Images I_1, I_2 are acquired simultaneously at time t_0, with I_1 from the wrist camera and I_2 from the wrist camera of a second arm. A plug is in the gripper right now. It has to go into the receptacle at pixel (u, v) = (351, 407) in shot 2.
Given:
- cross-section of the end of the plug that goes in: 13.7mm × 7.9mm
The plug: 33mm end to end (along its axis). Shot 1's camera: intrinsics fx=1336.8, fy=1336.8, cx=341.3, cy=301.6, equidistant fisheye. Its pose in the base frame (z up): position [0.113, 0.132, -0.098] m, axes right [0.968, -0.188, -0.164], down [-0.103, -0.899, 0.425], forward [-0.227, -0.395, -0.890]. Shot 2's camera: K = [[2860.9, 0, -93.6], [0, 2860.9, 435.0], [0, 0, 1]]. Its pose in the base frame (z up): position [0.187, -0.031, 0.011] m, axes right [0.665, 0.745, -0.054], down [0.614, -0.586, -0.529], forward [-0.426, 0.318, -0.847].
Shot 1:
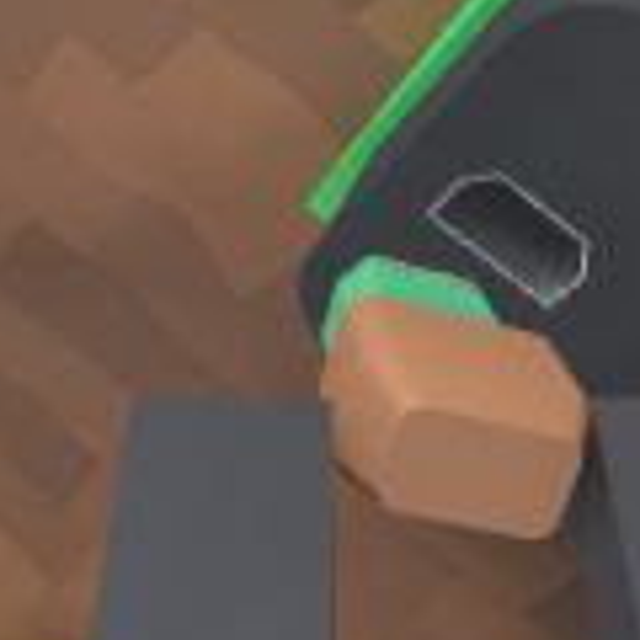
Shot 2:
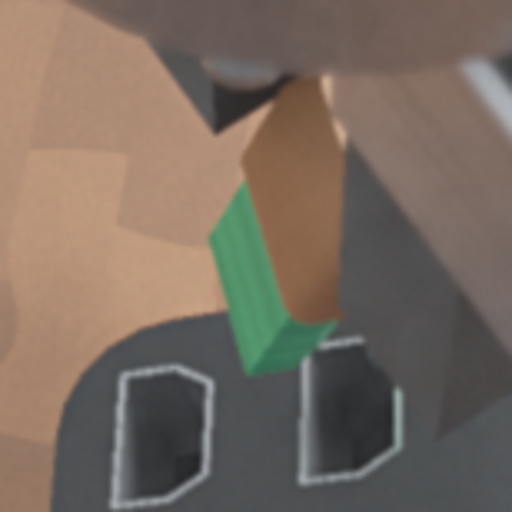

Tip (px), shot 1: [408, 308]
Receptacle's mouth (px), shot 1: [516, 235]
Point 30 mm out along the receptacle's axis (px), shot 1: [412, 467]
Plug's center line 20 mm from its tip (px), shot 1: [447, 398]
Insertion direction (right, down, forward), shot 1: [0.36, -0.64, 0.68]
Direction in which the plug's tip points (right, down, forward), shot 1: [-0.10, -0.33, 0.94]
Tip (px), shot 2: [266, 301]
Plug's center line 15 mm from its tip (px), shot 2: [317, 229]
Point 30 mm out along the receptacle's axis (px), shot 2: [251, 221]
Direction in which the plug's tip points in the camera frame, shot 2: [-0.17, 0.37, 0.91]
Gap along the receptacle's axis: 12 mm
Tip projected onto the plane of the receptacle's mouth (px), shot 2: [304, 370]
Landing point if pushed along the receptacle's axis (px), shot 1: [448, 229]
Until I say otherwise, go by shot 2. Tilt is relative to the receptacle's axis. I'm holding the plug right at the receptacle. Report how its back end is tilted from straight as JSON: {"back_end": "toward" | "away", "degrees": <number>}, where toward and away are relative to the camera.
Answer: {"back_end": "toward", "degrees": 24}
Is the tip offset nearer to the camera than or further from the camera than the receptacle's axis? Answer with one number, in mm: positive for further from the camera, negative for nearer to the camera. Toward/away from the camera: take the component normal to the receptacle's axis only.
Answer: 6
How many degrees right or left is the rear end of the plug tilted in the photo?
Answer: 27° right.
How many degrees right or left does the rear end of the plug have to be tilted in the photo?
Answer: 27° left.
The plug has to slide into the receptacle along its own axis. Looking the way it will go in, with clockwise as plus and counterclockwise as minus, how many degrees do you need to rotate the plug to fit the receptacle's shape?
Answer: +18°
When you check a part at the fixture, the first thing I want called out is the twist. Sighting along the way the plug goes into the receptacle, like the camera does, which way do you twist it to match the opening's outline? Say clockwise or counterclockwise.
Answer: clockwise
